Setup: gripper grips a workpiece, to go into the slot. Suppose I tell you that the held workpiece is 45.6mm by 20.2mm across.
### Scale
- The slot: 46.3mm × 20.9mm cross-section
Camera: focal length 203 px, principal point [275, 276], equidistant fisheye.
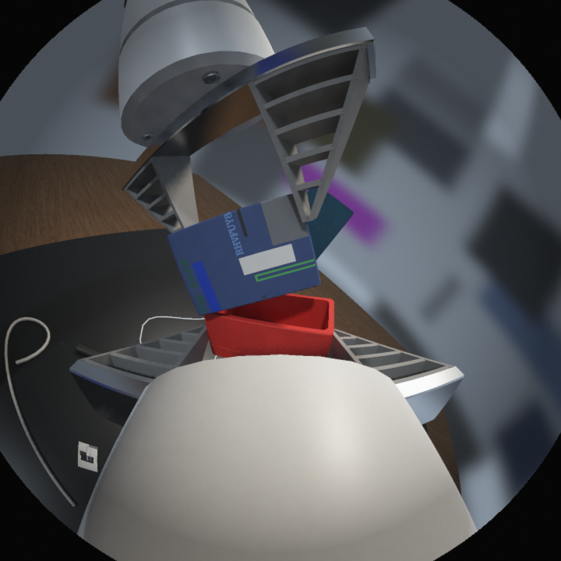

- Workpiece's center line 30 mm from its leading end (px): [233, 214]
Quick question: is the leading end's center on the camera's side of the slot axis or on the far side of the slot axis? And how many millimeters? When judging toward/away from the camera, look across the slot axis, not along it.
Camera's side, 0.5 mm
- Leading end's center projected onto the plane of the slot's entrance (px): [258, 306]
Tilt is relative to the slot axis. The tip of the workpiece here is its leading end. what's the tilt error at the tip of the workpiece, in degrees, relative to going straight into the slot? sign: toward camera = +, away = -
+6°
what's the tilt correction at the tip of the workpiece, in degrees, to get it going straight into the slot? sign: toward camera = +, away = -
-6°
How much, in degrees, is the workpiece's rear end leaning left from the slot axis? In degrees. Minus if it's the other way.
16
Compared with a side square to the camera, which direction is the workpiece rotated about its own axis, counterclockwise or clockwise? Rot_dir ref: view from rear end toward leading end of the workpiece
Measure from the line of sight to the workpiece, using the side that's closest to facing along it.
Clockwise
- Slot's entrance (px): [271, 306]
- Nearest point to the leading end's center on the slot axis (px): [271, 290]
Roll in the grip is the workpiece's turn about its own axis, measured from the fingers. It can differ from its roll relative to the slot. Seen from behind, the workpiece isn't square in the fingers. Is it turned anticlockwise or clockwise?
anticlockwise
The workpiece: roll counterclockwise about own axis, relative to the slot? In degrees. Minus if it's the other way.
16
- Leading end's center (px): [258, 291]
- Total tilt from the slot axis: 17°
